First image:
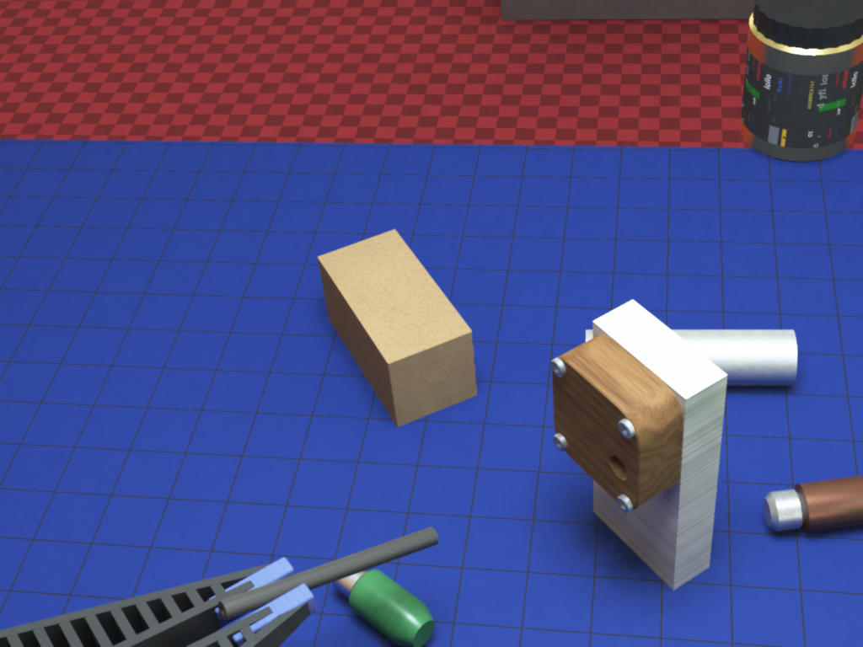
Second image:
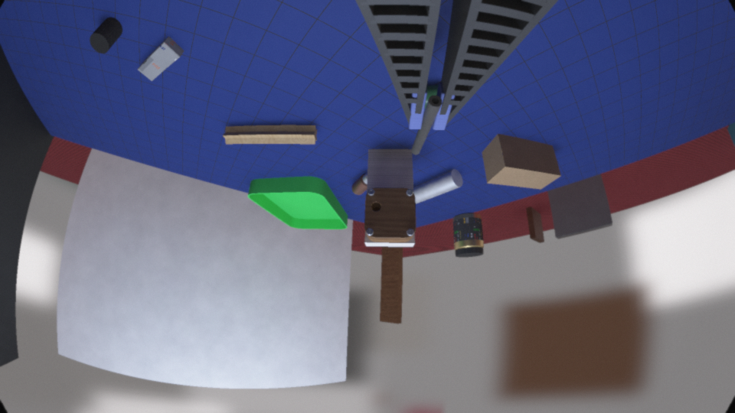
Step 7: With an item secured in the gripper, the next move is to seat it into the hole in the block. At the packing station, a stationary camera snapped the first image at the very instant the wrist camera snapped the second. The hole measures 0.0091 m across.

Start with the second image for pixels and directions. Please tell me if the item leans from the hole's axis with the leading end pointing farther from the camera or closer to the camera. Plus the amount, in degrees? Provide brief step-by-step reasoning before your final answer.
Leading end at x=415, y=150
50 mm back along its center line: x=425, y=127
If it were straight, that would be at x=422, y=108
The difference has a component of 16.4 px closer to the camera
At about 1.25 px/mm, that's 16.4 / 1.25 = 13.1 mm
Its rear end leans asin(13.1 / 50) = 15° that way, so its leading end points farther from the camera
Answer: farther, 15 degrees
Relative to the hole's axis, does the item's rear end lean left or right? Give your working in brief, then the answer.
Leading end at x=415, y=150
50 mm back along its center line: x=425, y=127
If it were straight, that would be at x=422, y=108
The difference has a component of 2.2 px right
At about 1.63 px/mm, that's 2.2 / 1.63 = 1.3 mm
Its rear end leans asin(1.3 / 50) = 1° that way, so its leading end points left
Answer: right
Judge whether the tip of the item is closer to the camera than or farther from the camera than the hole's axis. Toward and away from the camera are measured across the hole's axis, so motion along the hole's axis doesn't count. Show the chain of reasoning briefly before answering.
The second image: leading end at x=415, y=150, hole at x=376, y=206
The first image: leading end at x=433, y=535, hole at x=618, y=467
Let g be the gap along the axis, d the offset away from the second image's camera, and s the offset to the right in the second image
s ≈ 31.2 mm
In the second image it looks 40.0 mm out along the axis: 0.34 g + 0.93 d - 0.18 s = 40.0
In the first image it looks 70.5 mm out along the axis: 0.91 g + 0.37 d + 0.21 s = 70.5
Solving: g = 59.1 mm, d = 27.4 mm
Answer: farther
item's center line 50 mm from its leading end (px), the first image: x=313, y=578
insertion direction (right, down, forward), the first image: [0.83, -0.43, 0.36]
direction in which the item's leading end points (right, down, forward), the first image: [0.83, -0.21, 0.51]
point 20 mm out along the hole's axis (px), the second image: x=375, y=199
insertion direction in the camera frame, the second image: [0.07, 0.34, 0.94]
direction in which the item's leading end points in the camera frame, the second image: [0.07, 0.08, 0.99]
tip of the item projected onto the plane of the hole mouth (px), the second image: x=409, y=182
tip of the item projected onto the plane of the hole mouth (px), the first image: x=562, y=460
